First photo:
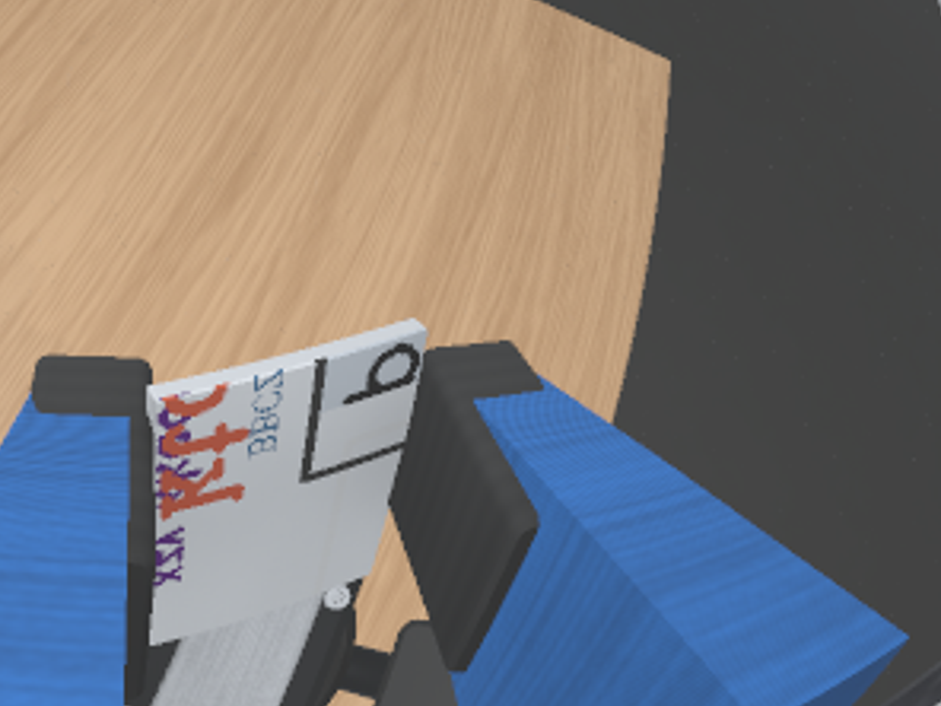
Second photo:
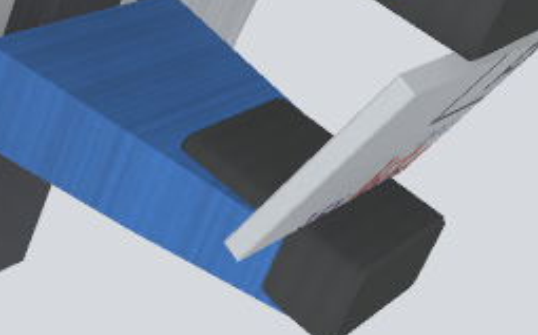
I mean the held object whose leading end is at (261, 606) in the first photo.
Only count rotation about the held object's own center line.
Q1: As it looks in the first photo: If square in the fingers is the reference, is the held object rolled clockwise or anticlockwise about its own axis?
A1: anticlockwise
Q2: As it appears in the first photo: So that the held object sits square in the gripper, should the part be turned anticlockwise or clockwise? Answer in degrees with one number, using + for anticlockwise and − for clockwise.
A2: -18
